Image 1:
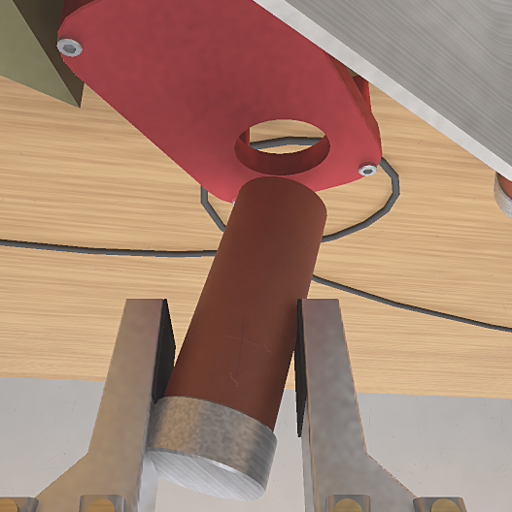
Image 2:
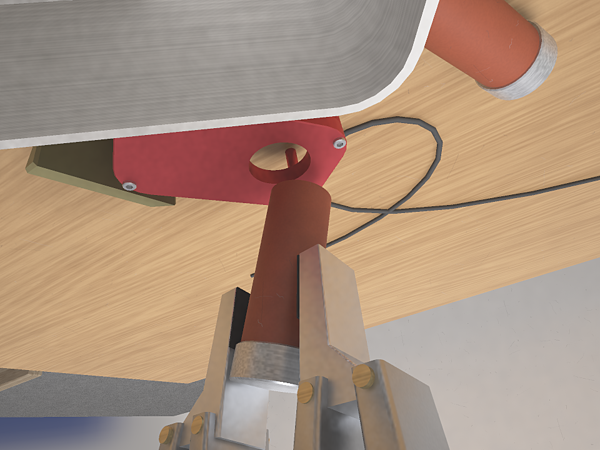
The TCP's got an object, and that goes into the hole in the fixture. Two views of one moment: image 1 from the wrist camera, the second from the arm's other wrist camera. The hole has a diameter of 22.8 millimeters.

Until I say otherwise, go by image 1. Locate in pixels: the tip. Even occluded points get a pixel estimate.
(281, 208)
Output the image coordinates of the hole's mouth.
(282, 149)
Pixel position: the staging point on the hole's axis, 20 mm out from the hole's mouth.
(283, 223)
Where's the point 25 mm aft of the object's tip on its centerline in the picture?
(255, 293)
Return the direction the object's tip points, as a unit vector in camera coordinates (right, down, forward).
[0.26, -0.78, 0.57]
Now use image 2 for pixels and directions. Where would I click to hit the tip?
(301, 197)
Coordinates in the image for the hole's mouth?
(279, 164)
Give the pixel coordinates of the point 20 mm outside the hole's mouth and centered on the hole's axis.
(288, 209)
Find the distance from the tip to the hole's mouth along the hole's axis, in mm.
11
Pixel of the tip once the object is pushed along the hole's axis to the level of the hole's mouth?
(296, 174)
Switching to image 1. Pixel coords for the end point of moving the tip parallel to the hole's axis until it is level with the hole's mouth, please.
(280, 170)
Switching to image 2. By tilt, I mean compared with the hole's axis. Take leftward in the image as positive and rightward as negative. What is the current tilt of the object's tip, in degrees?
-17°
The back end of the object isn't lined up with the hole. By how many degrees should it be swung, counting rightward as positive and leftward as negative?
+17°
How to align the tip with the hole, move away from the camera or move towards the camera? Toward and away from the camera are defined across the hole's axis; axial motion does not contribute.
Towards
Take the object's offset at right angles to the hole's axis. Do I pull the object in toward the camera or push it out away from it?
Pull it in toward the camera, 8 mm.
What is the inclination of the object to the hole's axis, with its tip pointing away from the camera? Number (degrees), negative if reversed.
-1
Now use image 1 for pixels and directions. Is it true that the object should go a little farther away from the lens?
No
